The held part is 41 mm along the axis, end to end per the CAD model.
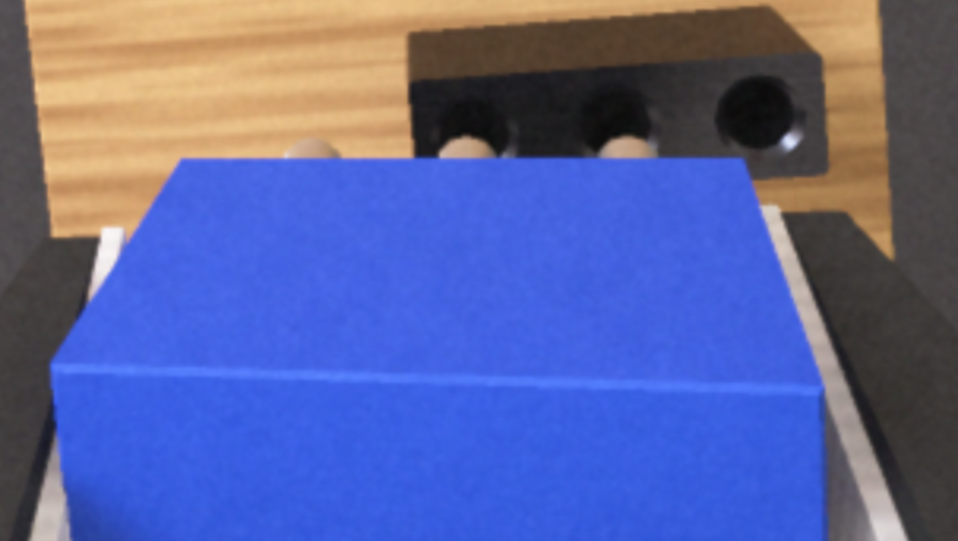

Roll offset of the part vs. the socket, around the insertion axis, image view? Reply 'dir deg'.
cw 2
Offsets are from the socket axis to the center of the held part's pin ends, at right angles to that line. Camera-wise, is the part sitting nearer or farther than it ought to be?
nearer
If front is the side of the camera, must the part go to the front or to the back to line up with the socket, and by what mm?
To the back, 5 mm.
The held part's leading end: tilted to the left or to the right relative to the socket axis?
right
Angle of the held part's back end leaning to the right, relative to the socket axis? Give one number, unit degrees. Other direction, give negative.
-6
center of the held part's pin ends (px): (468, 167)
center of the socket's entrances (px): (616, 127)
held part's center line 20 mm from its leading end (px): (452, 292)
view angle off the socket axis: 21°
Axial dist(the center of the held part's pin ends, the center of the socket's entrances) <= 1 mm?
no
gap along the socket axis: 13 mm
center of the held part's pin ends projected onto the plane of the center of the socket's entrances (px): (459, 110)
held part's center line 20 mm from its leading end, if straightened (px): (485, 286)
